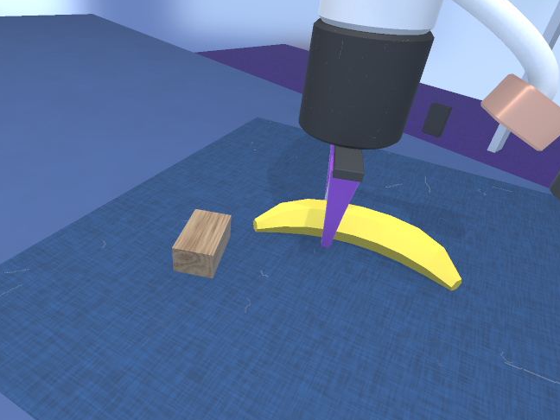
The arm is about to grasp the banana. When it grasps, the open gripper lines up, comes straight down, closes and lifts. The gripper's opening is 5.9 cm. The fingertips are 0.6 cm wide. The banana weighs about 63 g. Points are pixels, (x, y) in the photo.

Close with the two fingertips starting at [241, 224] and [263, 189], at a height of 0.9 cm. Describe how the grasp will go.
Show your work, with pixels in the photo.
Way in: clear.
Between the pads: nothing. They close 0.4 cm to the side of it.
Answer: The fingers miss it, and close on air.
